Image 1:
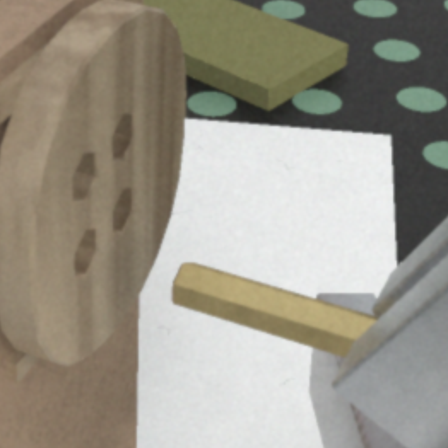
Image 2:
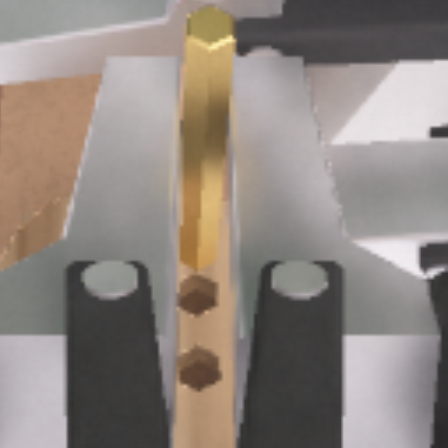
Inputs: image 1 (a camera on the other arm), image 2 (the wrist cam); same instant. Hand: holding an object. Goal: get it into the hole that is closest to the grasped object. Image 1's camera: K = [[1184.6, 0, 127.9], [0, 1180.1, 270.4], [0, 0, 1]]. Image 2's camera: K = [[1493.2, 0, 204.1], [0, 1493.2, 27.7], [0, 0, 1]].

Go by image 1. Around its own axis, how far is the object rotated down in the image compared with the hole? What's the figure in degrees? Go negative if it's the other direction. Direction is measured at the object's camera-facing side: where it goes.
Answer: -2

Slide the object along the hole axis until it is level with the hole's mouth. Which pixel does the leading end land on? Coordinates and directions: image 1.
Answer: [86, 253]

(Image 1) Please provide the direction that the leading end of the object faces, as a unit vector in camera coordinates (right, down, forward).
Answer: [-0.88, -0.27, 0.38]

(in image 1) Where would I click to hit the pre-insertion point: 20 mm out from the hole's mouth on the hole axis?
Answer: [248, 302]

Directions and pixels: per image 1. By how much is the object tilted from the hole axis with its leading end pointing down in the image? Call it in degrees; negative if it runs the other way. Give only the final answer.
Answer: 0

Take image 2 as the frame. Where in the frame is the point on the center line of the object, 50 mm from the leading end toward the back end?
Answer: [210, 28]

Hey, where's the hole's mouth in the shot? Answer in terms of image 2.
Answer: [196, 293]

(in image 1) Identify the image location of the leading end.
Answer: [180, 282]

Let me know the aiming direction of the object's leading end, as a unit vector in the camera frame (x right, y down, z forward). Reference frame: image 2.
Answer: [-0.03, 0.57, 0.82]

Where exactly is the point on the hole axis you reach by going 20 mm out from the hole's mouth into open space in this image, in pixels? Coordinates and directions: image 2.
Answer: [195, 221]

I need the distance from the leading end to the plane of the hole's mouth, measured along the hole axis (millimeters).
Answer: 12 mm

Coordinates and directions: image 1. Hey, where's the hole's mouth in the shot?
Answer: [86, 252]

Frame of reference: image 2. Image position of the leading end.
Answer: [196, 252]

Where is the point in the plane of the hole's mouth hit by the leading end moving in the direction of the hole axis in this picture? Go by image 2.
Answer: [197, 293]
